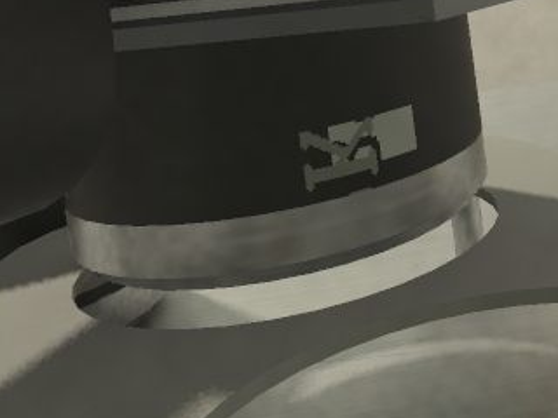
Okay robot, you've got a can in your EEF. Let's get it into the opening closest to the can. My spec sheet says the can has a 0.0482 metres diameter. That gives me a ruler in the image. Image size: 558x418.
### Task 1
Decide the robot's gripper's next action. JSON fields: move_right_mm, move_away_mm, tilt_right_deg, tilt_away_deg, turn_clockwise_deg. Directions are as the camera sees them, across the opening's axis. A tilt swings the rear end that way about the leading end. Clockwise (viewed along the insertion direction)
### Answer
{"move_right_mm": 0.1, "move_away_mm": -0.1, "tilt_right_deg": 0, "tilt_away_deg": 0, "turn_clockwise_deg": 0}
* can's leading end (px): (290, 214)
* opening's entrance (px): (294, 237)
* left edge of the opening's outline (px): (74, 282)
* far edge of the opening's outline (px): (287, 186)
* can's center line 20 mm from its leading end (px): (268, 50)
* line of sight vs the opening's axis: 73.3°
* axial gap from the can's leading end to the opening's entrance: 2.8 mm
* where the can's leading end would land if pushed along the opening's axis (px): (293, 237)
